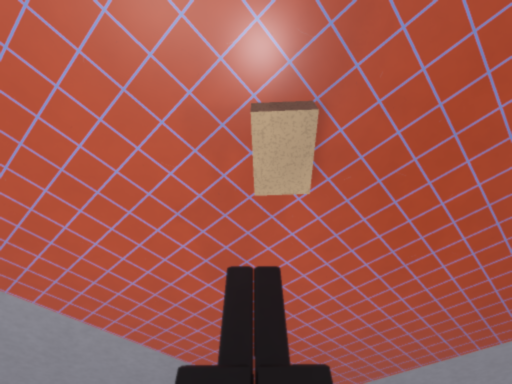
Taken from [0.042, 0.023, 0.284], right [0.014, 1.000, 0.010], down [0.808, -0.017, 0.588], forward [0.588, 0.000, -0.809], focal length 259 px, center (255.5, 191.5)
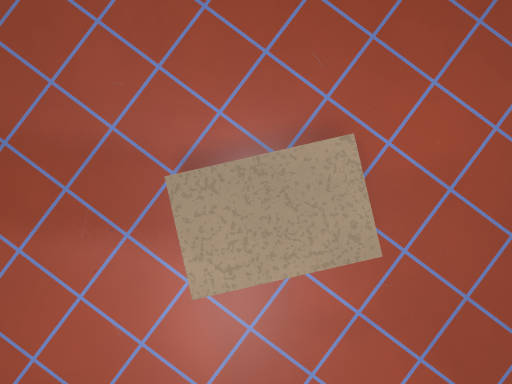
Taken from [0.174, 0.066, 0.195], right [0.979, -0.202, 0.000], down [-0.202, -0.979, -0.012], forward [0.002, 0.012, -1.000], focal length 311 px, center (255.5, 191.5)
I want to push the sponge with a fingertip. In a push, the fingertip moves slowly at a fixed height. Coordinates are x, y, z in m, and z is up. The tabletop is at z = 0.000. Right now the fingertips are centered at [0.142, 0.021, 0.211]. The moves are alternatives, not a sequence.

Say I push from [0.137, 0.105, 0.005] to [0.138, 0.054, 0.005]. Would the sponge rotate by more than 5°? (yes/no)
yes

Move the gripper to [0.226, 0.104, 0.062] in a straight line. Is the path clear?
Yes

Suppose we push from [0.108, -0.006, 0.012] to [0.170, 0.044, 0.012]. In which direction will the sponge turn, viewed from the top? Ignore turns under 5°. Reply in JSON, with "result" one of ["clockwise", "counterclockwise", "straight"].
{"result": "clockwise"}

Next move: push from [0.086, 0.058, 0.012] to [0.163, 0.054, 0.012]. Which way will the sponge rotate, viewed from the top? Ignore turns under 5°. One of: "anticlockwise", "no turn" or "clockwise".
no turn

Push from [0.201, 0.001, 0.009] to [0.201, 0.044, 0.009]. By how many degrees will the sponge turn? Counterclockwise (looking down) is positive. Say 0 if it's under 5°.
20

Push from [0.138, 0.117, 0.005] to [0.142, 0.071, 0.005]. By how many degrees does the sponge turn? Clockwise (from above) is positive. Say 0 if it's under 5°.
-19

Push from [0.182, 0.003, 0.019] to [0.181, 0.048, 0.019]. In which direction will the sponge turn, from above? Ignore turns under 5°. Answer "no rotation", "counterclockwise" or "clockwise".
no rotation

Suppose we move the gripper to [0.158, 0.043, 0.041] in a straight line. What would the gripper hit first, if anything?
Nothing

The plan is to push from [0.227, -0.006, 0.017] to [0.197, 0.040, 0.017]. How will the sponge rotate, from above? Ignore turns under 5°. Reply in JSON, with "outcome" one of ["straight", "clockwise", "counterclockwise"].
{"outcome": "counterclockwise"}

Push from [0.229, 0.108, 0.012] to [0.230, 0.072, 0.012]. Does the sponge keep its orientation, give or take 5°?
No.

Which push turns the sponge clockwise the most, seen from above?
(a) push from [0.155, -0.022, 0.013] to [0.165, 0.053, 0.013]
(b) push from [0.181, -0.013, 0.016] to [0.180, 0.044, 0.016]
(a)

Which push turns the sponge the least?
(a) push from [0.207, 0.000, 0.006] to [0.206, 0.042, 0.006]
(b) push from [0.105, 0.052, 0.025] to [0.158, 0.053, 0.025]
(b)
